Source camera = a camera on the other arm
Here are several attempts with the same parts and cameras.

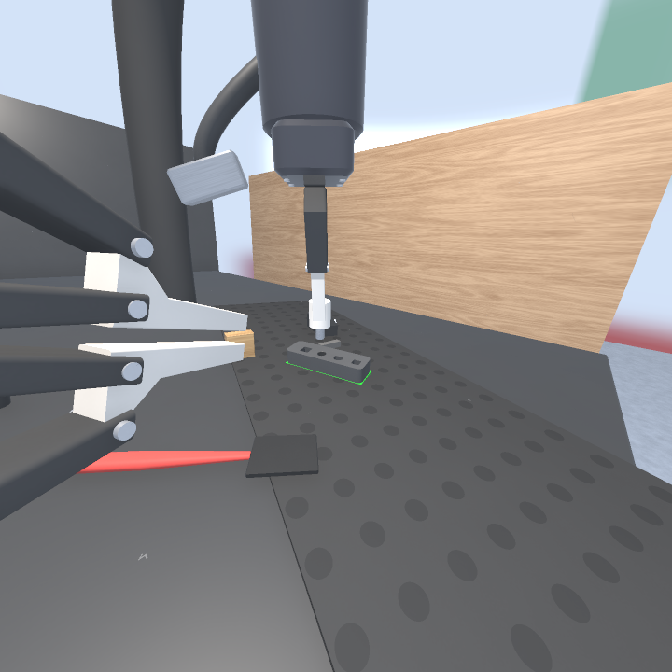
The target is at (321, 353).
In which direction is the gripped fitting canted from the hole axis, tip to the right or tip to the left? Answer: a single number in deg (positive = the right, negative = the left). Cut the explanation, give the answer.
-1
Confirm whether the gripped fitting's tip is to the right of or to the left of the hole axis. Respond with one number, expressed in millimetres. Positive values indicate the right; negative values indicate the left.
-1.3

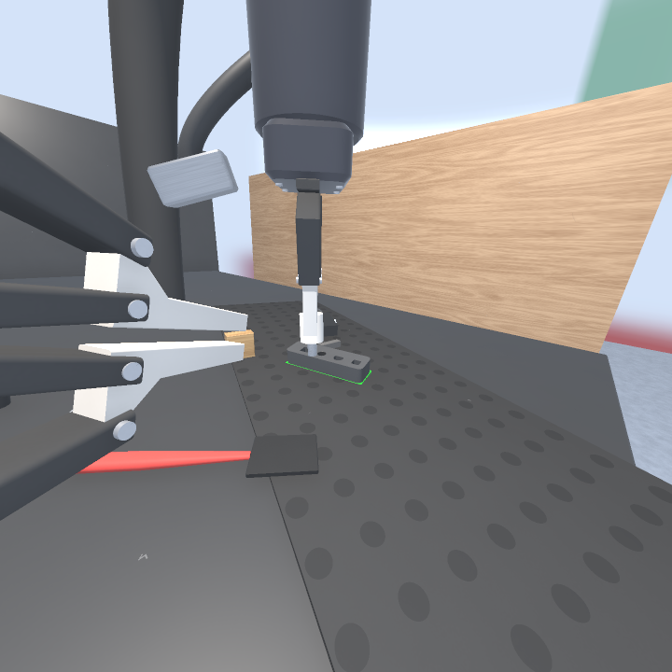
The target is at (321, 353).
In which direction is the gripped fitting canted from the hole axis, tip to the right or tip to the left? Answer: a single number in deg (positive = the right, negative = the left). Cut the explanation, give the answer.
0
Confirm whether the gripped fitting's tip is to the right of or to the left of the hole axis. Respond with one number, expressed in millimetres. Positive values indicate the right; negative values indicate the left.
-9.2

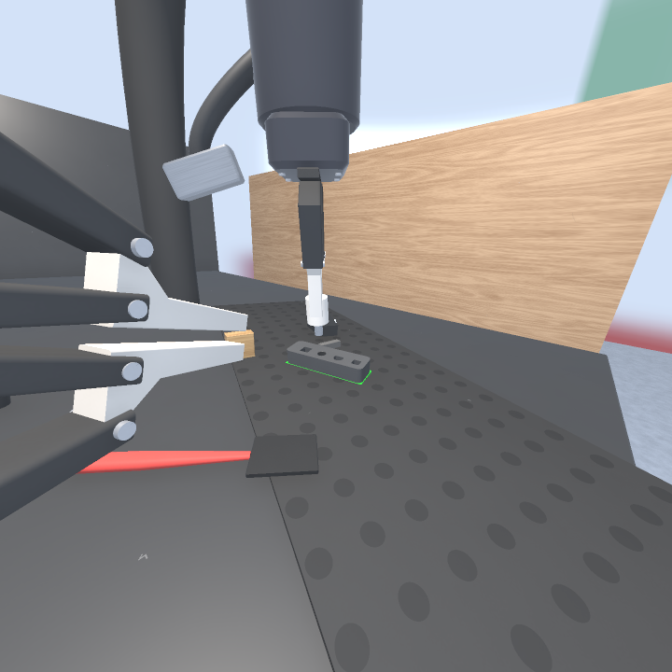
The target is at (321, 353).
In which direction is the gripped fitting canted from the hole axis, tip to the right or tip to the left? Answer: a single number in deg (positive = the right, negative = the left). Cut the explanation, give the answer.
2
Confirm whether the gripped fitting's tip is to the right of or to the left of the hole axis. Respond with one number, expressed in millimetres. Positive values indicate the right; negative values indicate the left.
-2.3

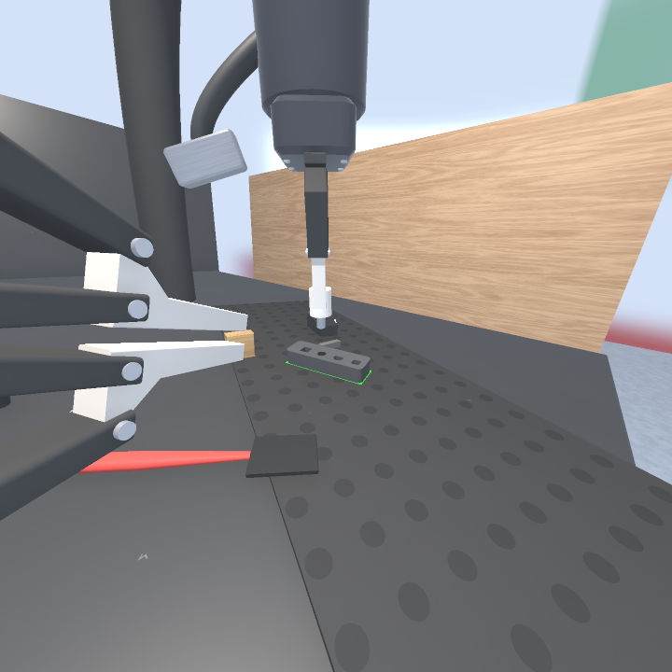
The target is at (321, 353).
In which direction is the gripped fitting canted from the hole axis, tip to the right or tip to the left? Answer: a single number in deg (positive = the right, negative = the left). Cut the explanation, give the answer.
0
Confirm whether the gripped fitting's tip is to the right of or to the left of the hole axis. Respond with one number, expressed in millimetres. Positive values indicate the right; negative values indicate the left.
0.0

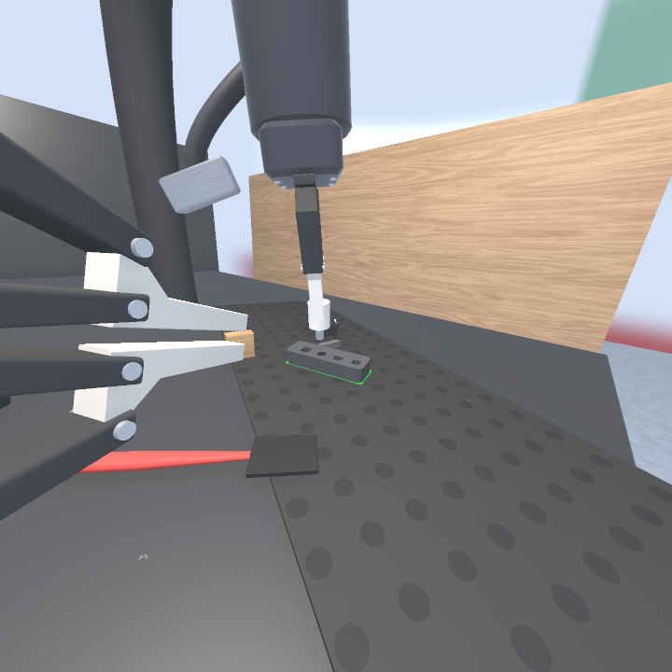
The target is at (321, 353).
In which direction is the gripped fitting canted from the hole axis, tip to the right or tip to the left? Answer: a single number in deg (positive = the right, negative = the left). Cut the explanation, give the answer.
0
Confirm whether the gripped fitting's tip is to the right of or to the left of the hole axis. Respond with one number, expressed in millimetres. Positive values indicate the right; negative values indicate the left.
-1.5

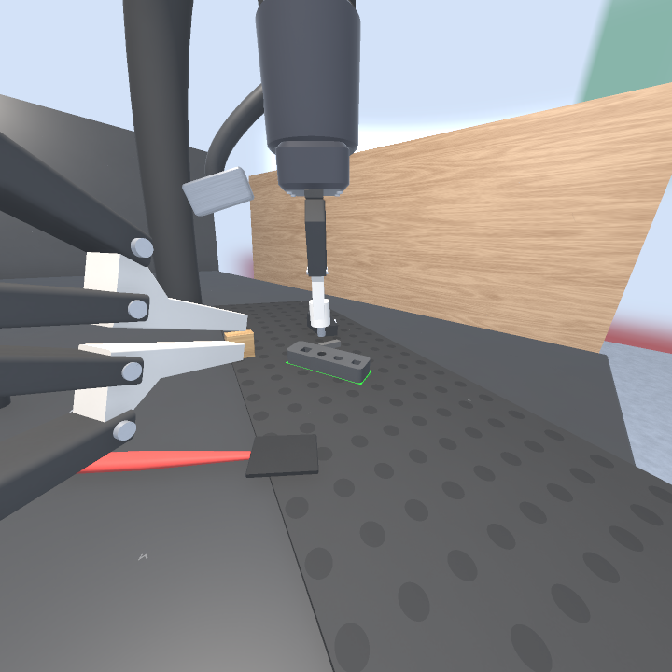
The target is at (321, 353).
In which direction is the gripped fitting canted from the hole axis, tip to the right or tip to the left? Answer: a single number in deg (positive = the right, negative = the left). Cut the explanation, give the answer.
2

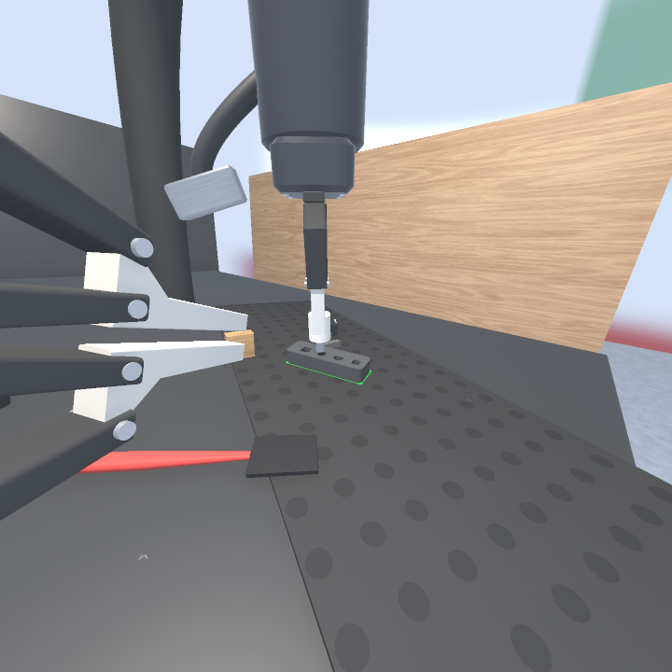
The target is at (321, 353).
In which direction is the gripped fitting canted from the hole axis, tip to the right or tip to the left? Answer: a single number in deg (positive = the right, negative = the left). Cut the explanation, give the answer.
0
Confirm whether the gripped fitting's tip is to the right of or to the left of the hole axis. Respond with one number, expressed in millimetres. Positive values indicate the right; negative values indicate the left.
-1.4

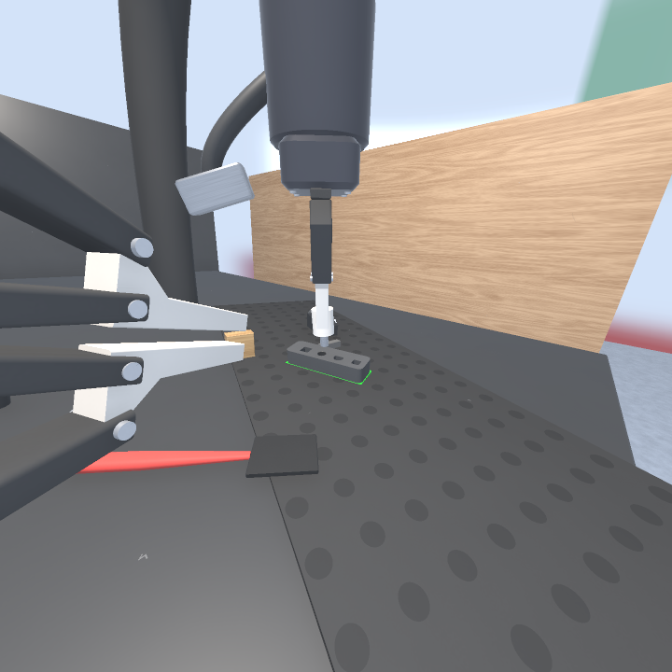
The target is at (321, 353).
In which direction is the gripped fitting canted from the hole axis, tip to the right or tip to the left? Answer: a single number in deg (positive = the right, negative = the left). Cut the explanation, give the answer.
2
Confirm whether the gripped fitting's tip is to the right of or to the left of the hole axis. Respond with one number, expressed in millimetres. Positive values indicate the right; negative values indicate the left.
3.0
